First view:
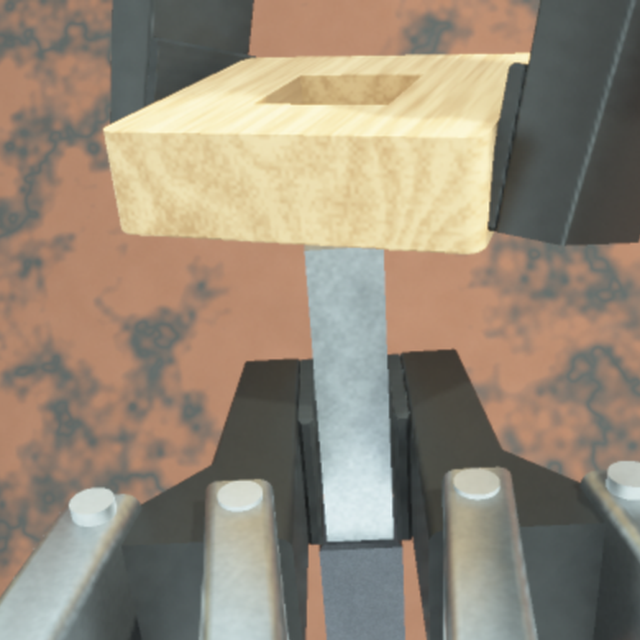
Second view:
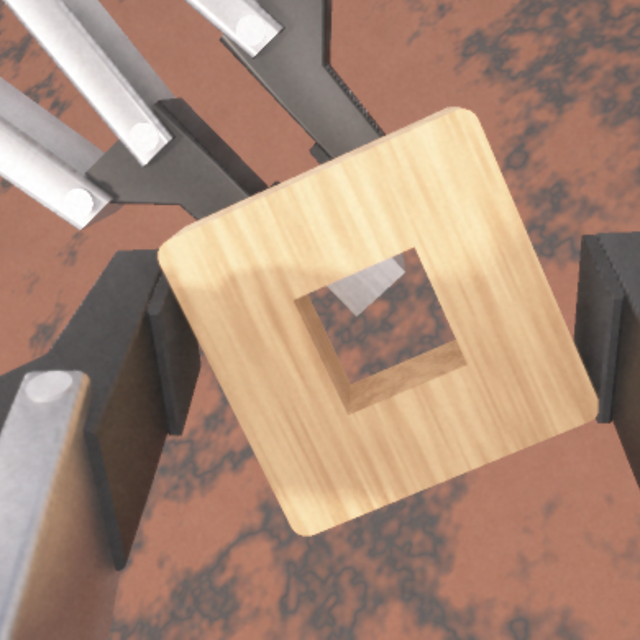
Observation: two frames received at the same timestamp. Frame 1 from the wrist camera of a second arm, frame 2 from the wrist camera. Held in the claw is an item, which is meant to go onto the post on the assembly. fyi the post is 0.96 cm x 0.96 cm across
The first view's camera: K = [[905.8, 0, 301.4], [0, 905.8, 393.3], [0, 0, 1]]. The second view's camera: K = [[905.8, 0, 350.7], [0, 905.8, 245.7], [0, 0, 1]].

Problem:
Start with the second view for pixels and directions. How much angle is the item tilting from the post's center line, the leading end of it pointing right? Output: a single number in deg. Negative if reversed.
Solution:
0

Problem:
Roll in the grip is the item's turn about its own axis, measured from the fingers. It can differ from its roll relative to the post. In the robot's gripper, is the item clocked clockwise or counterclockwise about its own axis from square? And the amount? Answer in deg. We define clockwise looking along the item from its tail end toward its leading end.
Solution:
counterclockwise, 22 degrees
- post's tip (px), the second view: [357, 270]
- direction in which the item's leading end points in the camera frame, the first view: [0.07, 0.87, 0.49]

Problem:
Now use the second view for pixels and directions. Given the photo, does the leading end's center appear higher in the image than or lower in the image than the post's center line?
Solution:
lower

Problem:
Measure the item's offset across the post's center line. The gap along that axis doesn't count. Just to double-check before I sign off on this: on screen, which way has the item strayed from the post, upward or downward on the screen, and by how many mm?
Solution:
Downward, 4 mm

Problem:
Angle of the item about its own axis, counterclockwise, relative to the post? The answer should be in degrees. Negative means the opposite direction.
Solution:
-19

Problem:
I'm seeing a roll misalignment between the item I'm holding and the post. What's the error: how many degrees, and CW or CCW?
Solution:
19° CW
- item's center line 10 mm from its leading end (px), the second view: [380, 328]
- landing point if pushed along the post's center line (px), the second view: [380, 300]
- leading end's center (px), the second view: [380, 308]
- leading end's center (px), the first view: [345, 185]
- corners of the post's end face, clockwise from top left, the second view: [310, 269], [359, 223], [405, 272], [356, 316]
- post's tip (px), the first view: [343, 234]
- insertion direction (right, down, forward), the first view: [0.08, 0.87, 0.49]
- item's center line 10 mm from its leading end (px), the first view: [341, 105]
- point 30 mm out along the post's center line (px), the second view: [352, 326]
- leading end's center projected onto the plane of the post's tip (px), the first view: [347, 220]

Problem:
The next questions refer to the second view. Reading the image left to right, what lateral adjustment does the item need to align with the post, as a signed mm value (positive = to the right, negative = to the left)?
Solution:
-3 mm

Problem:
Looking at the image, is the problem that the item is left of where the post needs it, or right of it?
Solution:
It's right of it.

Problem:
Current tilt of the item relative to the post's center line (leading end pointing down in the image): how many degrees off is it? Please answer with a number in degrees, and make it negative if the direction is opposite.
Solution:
0
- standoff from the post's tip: 5 mm

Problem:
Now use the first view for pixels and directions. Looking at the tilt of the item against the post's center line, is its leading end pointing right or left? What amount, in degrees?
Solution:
0 degrees

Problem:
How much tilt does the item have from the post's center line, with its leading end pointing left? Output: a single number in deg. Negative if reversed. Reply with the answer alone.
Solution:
0

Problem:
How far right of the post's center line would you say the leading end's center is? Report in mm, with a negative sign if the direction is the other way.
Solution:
1
